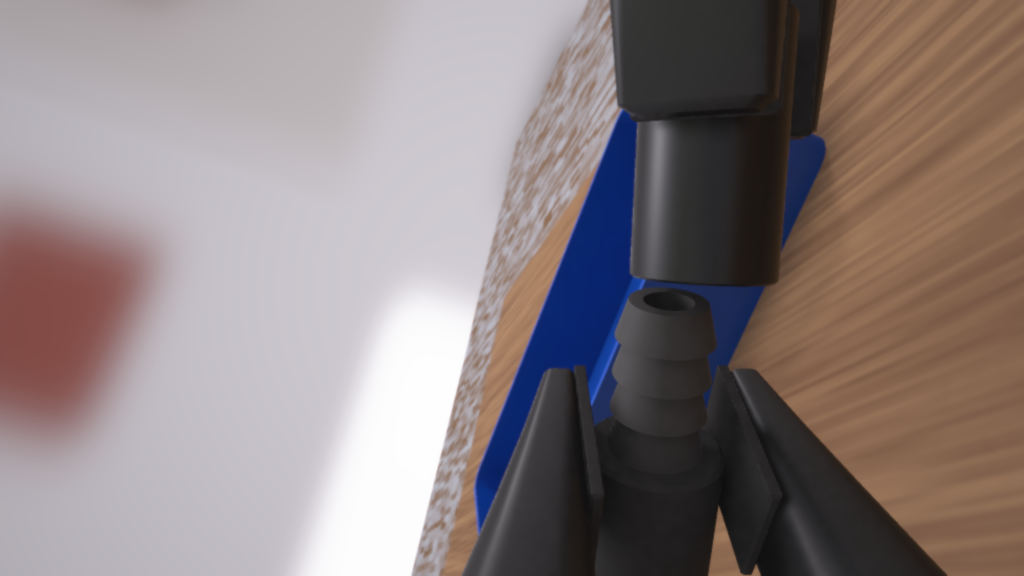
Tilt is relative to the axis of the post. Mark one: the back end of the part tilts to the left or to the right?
left

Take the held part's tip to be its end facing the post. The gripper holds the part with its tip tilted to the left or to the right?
The tip is tilted to the right.

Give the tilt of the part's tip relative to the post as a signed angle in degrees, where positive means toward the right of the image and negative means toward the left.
+3°

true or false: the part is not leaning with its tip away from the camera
true

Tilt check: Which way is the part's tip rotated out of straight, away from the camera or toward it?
The tip is rotated 14° toward the camera.

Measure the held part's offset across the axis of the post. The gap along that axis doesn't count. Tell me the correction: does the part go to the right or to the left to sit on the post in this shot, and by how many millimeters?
To the left, 3.7 millimeters
